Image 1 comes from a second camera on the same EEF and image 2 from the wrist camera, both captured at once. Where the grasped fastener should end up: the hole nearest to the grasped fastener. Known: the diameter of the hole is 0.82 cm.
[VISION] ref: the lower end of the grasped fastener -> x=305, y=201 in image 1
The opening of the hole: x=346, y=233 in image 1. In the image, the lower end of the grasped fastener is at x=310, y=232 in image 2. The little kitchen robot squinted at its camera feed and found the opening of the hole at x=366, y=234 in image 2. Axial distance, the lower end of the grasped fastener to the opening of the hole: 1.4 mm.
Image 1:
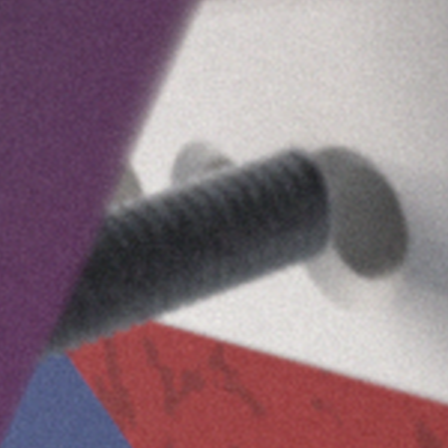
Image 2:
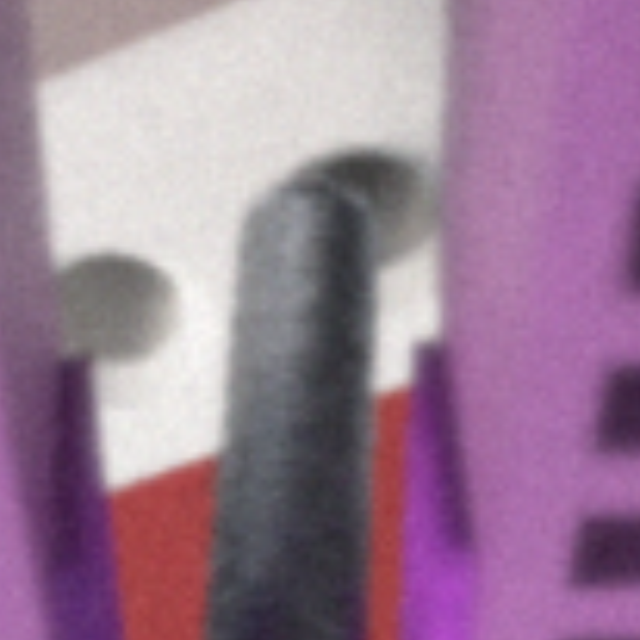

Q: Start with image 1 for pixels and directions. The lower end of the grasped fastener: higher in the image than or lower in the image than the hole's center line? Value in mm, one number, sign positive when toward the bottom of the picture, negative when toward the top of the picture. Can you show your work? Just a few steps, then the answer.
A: Tip at x=305, y=201, hole at x=346, y=233
Gap along the axis ≈ 1.4 mm
Pushed straight in, it lands at x=319, y=195
Its miss has a component of 45.5 px toward the top of the picture
Scale that way ≈ 14.46 px/mm
Offset = 45.5 / 14.46 = 3.1 mm
Answer: -3.1

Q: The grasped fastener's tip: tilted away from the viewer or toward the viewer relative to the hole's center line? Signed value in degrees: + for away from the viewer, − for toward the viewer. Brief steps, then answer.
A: If it were straight, the grasped fastener would be seen about 51° from end-on
It's seen about 56° from end-on
Its tail end leans 56 - 51 = 5° away from the viewer, so its tip points toward the viewer
Answer: -5

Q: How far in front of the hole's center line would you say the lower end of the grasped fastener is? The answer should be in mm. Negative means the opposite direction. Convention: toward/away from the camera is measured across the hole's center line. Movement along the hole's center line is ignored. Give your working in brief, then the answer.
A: Image 1: tip at x=305, y=201, hole at x=346, y=233
Image 2: tip at x=310, y=232, hole at x=366, y=234
Let g be the gap along the axis, d the offset away from image 1's camera, and s the offset downward in image 1
s ≈ -3.1 mm
In image 1 it looks 1.9 mm out along the axis: 0.76 g + 0.65 d + 0.02 s = 1.9
In image 2 it looks -3.0 mm across the axis (right is positive): -0.8 d + 0.6 s = -3.0
Solving: g = 1.4 mm, d = 1.4 mm
Answer: -1.4
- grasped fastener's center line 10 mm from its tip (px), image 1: x=187, y=244
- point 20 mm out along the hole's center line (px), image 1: x=119, y=335
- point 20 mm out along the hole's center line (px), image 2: x=393, y=483
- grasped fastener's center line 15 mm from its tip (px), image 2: x=298, y=421
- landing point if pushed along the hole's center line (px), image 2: x=308, y=216

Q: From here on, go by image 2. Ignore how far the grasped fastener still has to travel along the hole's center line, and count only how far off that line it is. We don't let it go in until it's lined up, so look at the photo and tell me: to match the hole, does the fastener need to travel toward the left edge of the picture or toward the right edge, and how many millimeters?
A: Toward the right edge, 3.1 mm

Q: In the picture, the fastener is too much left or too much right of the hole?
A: Too much left
